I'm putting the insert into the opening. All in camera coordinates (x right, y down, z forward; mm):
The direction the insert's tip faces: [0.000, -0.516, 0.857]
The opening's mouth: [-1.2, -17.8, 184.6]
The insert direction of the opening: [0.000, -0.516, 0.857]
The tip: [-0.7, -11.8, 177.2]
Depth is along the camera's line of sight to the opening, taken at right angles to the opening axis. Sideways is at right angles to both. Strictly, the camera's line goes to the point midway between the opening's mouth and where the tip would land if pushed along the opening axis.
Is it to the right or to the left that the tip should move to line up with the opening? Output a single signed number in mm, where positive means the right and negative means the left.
-0.5
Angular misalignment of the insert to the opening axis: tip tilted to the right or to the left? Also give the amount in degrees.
0 degrees
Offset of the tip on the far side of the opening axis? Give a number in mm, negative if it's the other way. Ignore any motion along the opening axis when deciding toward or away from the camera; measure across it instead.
1.4
